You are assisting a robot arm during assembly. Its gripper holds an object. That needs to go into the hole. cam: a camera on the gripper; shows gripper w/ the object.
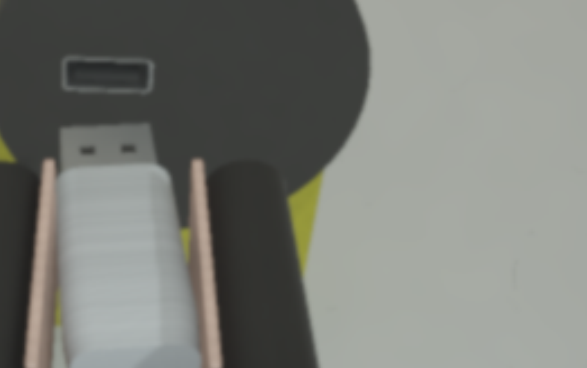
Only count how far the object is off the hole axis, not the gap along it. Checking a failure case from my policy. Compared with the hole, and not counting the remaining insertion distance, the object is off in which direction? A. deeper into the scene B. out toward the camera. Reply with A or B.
B

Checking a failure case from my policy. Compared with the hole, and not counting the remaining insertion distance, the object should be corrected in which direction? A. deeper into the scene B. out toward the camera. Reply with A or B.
A

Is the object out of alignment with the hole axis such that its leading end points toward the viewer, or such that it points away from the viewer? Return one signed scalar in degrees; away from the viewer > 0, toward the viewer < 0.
2

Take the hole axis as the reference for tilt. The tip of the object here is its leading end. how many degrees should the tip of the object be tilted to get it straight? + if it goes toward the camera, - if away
+2°

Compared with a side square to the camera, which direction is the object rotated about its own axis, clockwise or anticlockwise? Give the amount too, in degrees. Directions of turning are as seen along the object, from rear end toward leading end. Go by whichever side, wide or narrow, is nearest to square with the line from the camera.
5° clockwise

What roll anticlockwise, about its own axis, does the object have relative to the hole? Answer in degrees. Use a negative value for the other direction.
2

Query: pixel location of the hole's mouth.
[107, 75]

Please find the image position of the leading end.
[104, 138]

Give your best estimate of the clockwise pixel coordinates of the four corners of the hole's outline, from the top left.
[65, 59], [150, 62], [148, 90], [64, 87]

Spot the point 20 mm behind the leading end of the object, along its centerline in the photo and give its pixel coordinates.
[117, 234]

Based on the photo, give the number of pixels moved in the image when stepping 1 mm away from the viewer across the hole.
5.5

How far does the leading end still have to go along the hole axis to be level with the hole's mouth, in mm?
18 mm

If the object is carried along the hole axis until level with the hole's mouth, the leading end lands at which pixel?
[106, 64]
